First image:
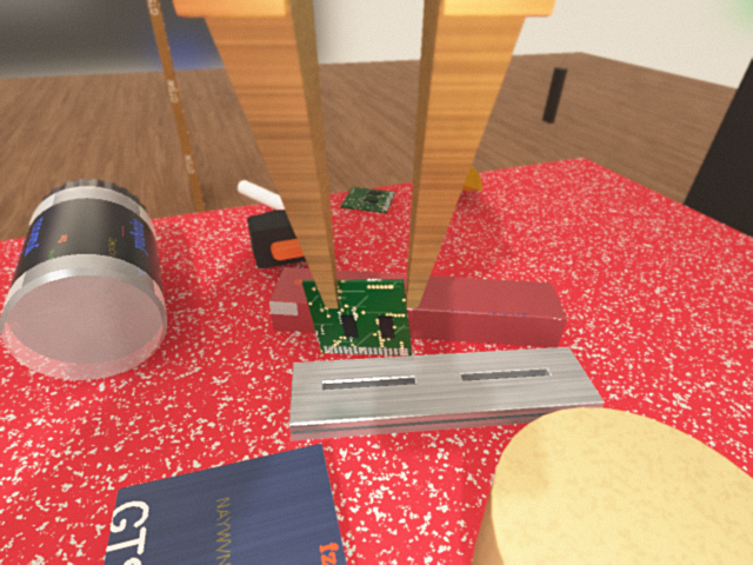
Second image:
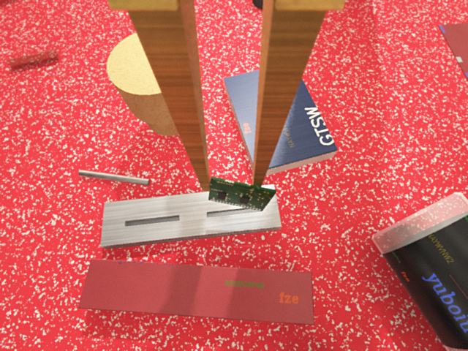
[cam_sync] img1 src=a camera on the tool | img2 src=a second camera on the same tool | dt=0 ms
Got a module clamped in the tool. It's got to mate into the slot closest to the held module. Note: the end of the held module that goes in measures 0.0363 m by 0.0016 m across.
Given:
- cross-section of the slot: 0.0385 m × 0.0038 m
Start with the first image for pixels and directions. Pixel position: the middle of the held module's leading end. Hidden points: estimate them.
(366, 353)
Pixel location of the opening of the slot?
(369, 382)
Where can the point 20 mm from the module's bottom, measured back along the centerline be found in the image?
(358, 314)
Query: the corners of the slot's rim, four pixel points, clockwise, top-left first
(322, 382), (414, 376), (416, 383), (322, 389)
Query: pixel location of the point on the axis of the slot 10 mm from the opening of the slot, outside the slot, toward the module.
(369, 366)
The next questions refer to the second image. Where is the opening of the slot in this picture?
(233, 211)
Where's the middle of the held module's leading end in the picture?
(235, 204)
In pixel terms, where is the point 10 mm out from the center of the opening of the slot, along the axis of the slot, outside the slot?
(233, 207)
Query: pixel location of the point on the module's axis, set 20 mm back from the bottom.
(239, 194)
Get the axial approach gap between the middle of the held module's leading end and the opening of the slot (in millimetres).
16.6 mm
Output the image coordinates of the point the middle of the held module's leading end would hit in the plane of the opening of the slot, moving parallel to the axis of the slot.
(236, 212)
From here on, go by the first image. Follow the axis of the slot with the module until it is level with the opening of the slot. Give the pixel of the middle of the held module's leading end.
(365, 382)
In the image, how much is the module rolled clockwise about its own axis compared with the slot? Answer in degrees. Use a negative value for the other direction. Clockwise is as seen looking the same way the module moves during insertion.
15.9
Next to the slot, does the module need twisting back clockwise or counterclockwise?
counterclockwise
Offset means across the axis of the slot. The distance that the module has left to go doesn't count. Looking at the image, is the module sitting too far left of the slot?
Yes
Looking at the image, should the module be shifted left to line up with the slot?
No
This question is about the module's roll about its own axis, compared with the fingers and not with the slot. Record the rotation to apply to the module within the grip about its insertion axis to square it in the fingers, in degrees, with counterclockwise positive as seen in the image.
+9.9°
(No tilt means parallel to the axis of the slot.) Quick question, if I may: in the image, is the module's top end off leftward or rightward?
It is off 8.8° leftward.
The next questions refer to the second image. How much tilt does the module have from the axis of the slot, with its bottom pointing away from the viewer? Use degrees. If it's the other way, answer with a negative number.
0.9
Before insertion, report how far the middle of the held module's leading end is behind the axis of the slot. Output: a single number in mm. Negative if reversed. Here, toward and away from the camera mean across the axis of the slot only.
-0.6
